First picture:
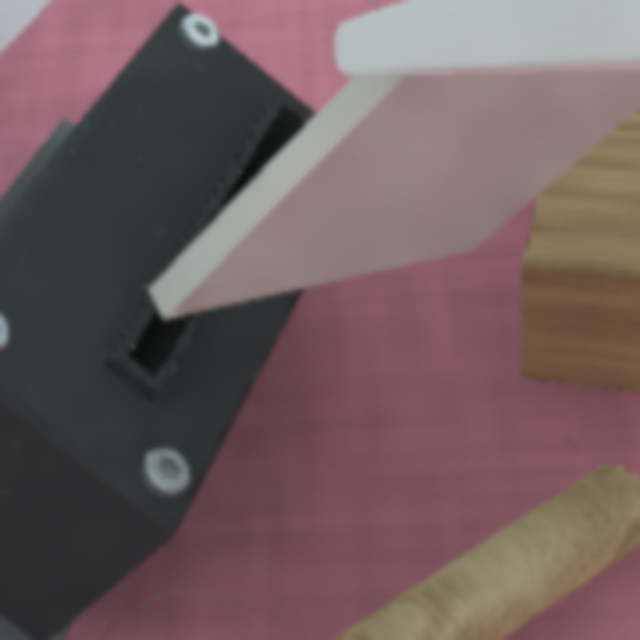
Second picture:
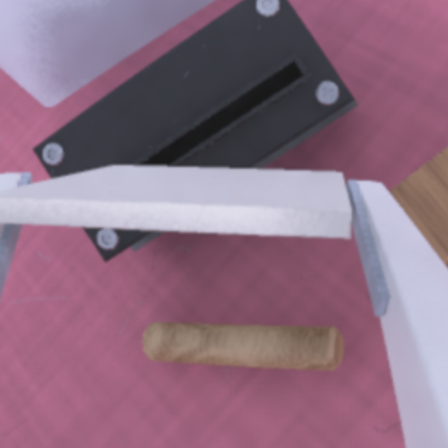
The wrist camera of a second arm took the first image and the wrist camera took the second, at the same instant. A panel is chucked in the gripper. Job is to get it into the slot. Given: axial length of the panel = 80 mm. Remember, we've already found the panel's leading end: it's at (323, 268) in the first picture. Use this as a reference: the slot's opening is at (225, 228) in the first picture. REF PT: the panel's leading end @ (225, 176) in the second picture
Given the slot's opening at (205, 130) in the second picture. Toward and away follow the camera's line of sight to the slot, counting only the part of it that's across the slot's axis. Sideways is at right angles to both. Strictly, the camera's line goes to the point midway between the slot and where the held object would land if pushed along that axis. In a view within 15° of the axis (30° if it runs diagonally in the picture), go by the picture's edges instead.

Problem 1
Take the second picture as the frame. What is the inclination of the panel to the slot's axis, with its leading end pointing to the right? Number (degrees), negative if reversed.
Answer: 1.1
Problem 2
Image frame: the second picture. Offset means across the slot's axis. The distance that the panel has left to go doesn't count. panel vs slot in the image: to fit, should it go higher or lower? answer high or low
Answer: high
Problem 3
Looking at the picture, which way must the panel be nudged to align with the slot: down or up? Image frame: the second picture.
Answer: Up
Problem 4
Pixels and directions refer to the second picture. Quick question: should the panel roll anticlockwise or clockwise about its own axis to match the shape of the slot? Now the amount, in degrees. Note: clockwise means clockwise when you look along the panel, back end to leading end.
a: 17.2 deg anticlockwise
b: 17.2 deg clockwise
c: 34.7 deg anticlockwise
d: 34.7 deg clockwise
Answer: c
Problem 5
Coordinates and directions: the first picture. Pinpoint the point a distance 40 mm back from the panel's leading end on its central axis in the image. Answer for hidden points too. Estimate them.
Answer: (497, 106)
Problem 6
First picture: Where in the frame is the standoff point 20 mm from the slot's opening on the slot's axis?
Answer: (303, 150)
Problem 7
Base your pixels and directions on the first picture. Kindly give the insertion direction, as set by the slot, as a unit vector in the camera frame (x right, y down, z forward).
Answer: [-0.52, 0.55, 0.65]
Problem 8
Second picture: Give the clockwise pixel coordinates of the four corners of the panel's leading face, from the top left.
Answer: (114, 165), (341, 172), (341, 188), (113, 181)
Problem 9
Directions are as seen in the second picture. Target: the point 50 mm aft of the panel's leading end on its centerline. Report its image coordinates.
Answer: (189, 196)
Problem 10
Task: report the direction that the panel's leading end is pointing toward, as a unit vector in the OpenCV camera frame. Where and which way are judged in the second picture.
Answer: [0.18, -0.12, 0.98]
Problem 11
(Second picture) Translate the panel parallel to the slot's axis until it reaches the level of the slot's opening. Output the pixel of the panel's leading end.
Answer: (228, 174)
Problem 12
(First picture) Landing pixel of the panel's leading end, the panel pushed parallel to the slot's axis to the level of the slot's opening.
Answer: (296, 293)
